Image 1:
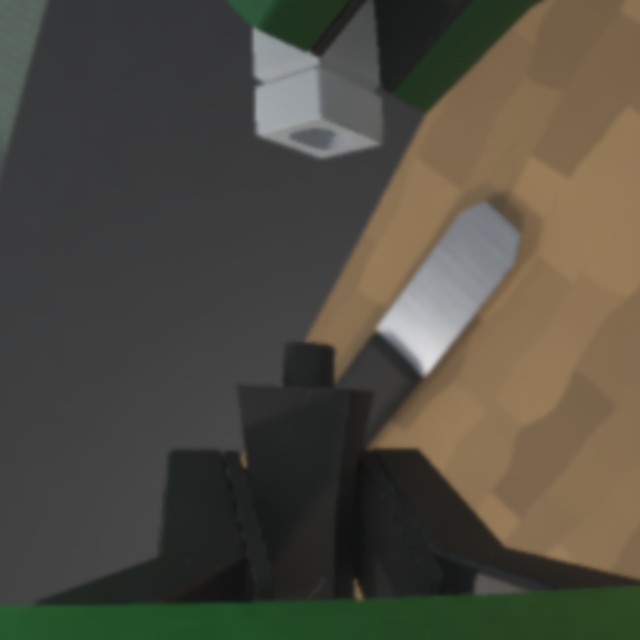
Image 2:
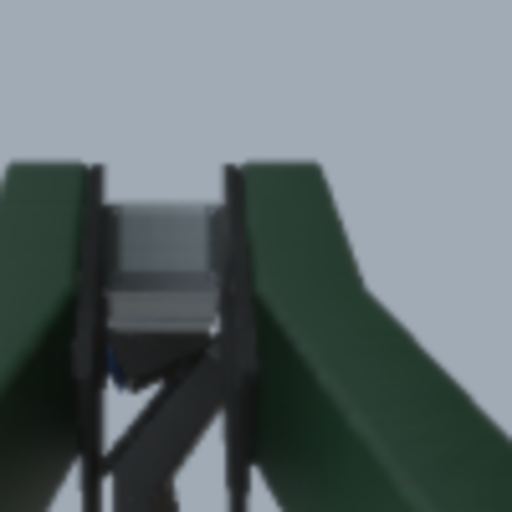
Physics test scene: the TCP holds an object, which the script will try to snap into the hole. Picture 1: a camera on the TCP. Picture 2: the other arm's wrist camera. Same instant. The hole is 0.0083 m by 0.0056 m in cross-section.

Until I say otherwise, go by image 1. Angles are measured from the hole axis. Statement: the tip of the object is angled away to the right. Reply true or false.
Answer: true
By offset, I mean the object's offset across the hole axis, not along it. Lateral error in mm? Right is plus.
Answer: -2.0 mm
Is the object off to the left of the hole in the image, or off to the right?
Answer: It's off to the left.
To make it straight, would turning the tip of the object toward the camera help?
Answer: No
